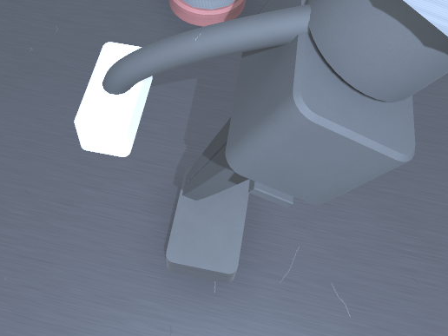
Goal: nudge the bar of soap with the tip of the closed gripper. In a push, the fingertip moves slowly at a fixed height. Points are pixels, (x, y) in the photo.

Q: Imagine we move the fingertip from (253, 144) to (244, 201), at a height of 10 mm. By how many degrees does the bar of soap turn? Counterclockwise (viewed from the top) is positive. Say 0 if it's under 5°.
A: -14
